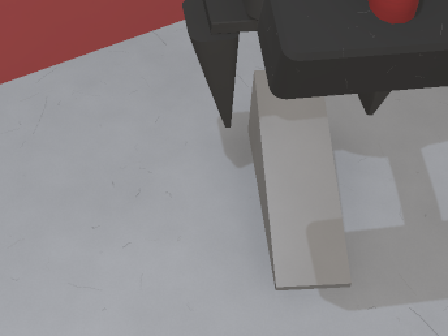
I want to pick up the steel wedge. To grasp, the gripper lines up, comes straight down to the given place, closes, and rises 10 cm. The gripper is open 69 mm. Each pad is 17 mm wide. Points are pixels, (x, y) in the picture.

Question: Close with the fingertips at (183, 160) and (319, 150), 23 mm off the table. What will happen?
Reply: A finger hits the steel wedge on the way in.
